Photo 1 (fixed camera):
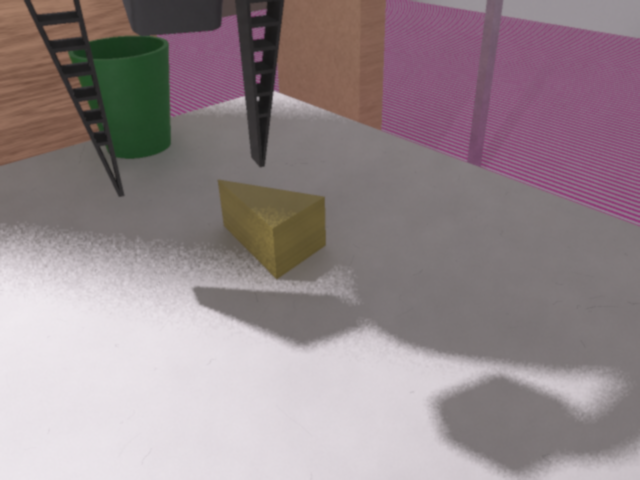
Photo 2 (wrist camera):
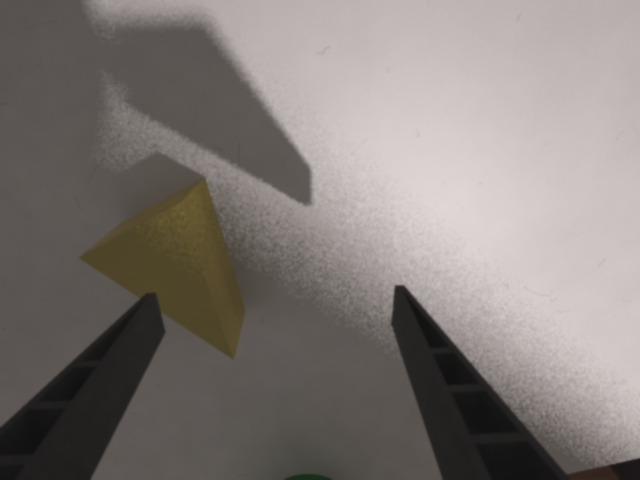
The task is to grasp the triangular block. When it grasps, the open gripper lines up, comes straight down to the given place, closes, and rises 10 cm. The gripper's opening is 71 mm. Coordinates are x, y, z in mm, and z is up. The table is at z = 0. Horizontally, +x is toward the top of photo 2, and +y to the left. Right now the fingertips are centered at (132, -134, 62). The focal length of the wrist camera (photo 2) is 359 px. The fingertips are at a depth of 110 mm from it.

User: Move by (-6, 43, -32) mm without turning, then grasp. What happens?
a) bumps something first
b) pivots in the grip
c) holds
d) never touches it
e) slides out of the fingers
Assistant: c
